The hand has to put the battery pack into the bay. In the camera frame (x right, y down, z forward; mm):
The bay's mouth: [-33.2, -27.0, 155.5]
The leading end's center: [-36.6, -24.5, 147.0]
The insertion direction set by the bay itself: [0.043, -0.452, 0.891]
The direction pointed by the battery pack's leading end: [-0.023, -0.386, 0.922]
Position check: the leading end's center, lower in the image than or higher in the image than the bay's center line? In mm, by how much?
2 mm higher

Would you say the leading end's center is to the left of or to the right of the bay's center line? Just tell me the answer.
Left

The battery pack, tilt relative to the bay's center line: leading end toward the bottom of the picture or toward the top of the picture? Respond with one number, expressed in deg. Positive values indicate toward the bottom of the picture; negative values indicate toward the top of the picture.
4

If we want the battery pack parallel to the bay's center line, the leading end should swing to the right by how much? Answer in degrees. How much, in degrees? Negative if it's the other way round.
4
